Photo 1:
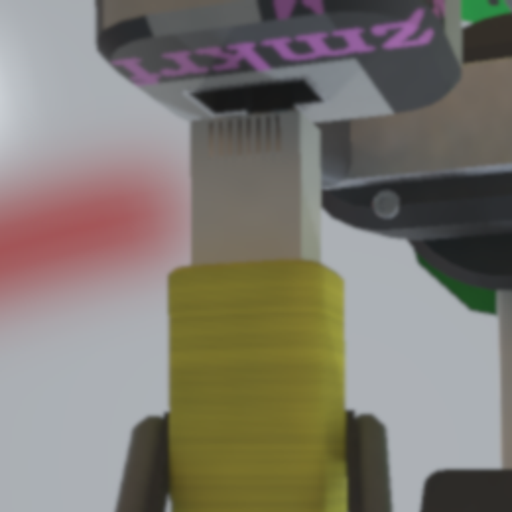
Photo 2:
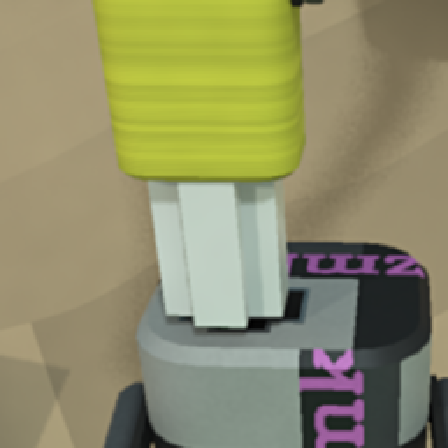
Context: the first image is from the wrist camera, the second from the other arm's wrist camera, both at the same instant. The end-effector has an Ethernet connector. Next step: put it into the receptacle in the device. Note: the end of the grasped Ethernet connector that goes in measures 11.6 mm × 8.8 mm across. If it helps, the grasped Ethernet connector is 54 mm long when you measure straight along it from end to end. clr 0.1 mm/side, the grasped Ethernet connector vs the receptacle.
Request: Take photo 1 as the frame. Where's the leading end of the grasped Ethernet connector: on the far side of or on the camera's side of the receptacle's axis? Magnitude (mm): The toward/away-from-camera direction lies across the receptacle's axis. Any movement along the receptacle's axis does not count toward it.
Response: far side, 3.1 mm
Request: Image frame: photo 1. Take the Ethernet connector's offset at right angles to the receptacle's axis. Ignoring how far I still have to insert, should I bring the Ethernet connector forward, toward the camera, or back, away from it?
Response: I should bring it forward.
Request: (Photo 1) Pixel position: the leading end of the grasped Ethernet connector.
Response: (255, 124)
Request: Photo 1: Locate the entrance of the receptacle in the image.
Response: (257, 97)
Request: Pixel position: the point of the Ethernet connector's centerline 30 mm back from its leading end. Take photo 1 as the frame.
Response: (258, 420)
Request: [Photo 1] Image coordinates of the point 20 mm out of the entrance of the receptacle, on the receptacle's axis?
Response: (259, 300)
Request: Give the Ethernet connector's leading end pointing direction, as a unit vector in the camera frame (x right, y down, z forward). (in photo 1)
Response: [-0.01, -1.00, -0.01]
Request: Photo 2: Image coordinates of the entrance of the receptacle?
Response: (246, 304)
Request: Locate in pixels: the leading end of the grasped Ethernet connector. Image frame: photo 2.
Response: (229, 302)
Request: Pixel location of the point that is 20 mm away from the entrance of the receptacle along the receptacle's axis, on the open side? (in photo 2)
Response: (231, 114)
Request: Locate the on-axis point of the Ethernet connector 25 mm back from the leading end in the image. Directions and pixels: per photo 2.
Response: (204, 46)
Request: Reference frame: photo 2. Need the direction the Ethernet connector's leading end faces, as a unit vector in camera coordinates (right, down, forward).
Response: [0.00, 0.83, 0.56]
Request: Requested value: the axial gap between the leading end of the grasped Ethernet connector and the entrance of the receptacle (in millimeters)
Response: 1.6 mm
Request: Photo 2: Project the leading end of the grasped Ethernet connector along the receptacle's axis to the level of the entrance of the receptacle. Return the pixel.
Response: (230, 317)
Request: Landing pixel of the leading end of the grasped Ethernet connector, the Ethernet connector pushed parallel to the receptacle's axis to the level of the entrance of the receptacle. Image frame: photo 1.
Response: (255, 107)
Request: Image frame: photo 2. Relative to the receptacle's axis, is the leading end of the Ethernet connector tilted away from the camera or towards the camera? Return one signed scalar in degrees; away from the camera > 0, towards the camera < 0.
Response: 0
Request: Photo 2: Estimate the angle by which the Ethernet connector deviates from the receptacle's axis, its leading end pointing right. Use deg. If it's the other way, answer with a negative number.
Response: 0
